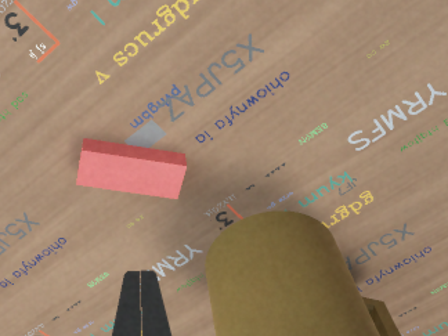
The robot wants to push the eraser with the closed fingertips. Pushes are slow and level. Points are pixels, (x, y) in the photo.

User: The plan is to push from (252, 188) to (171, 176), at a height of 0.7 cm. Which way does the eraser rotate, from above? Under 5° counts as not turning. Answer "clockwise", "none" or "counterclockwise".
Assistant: none
